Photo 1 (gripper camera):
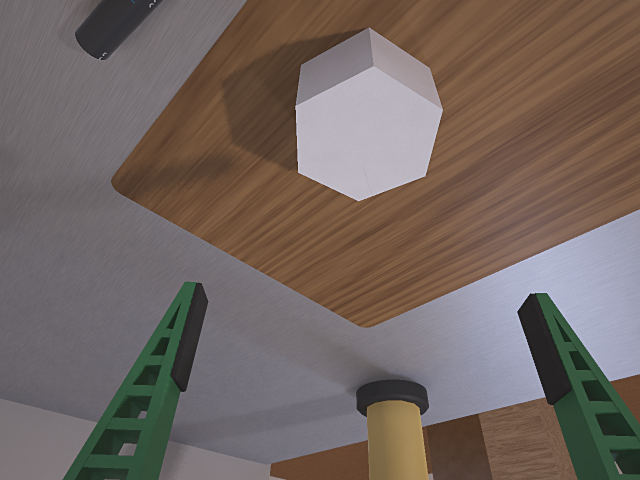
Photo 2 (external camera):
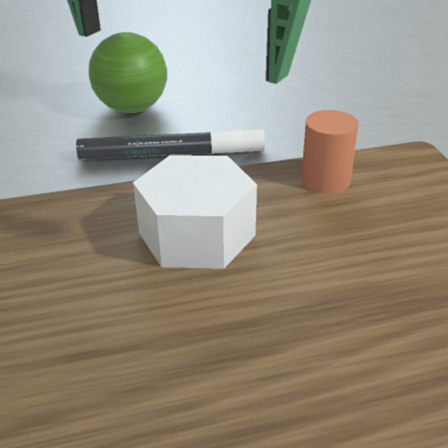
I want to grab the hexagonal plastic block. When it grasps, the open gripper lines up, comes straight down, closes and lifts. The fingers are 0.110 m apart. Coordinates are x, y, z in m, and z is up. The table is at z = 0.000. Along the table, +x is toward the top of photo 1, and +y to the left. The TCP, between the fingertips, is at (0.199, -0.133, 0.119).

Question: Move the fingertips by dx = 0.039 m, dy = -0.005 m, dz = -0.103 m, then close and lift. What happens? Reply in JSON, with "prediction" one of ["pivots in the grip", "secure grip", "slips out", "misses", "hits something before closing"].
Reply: {"prediction": "slips out"}

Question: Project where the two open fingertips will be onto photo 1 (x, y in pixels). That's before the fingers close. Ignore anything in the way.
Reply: (247, 49) and (496, 55)

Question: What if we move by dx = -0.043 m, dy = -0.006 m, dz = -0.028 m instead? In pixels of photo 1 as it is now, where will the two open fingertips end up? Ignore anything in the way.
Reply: (250, 295) and (483, 302)

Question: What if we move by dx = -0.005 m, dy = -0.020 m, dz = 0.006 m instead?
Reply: (262, 315) and (581, 325)
